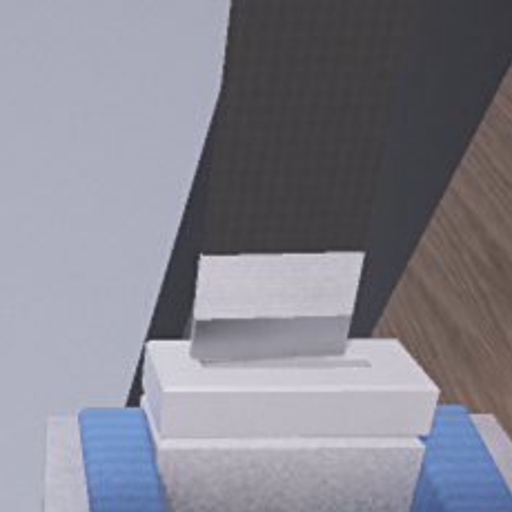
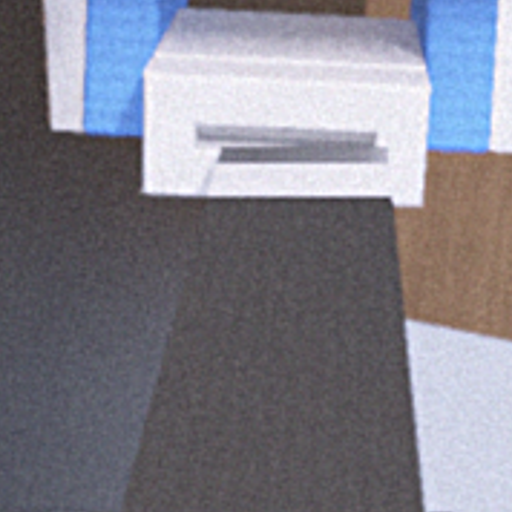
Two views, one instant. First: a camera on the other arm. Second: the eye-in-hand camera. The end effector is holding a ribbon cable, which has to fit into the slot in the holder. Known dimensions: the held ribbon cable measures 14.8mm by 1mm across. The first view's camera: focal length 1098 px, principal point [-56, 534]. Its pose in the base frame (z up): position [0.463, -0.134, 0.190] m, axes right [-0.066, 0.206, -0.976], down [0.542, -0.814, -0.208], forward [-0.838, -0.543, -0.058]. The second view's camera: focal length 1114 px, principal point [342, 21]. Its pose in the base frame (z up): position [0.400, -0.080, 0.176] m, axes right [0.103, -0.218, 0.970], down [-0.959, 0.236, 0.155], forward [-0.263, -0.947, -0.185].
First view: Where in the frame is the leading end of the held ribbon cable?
[266, 354]
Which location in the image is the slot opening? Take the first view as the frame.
[286, 361]
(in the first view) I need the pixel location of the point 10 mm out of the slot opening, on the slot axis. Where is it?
[303, 260]
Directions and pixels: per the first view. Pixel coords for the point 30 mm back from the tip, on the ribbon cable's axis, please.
[319, 14]
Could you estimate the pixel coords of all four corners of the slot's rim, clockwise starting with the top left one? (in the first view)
[200, 357], [367, 356], [374, 366], [204, 367]
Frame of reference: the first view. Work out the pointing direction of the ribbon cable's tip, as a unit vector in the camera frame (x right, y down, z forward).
[0.01, 0.84, 0.54]
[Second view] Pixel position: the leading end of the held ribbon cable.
[304, 152]
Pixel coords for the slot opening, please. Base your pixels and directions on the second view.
[284, 142]
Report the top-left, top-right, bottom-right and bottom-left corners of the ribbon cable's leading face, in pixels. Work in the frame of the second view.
[221, 147], [387, 147], [387, 157], [221, 157]
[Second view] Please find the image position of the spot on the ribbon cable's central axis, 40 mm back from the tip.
[280, 429]
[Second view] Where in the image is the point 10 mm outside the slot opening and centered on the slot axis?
[278, 187]
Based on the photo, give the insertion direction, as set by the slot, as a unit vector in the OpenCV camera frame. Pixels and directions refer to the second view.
[0.00, -0.26, 0.96]
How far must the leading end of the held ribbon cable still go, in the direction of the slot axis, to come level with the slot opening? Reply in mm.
0.5 mm
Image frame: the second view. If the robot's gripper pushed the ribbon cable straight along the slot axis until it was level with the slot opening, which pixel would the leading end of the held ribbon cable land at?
[304, 150]
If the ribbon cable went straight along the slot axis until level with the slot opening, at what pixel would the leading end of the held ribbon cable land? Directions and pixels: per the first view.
[265, 358]
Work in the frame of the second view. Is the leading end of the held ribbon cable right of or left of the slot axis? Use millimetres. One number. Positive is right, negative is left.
1.9
